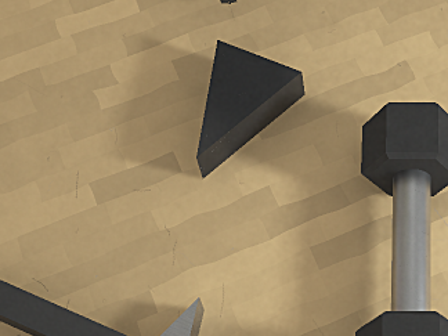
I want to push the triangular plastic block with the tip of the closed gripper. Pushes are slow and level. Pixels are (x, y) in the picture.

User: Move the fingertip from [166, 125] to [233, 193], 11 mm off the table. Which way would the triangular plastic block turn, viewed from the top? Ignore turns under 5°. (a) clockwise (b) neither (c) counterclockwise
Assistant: c
